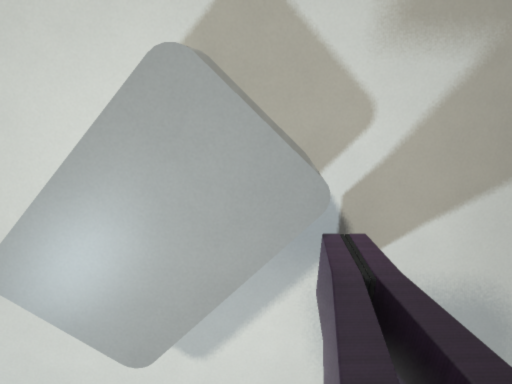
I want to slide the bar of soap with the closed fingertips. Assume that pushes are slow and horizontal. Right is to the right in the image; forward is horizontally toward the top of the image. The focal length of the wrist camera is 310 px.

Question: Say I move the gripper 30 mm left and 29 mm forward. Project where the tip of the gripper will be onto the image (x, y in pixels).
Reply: [238, 172]

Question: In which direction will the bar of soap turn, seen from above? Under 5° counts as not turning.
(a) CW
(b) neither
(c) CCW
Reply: c

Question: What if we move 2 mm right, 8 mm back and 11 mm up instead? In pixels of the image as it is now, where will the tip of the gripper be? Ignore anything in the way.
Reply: [354, 313]

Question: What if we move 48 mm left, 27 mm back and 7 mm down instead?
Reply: [190, 321]
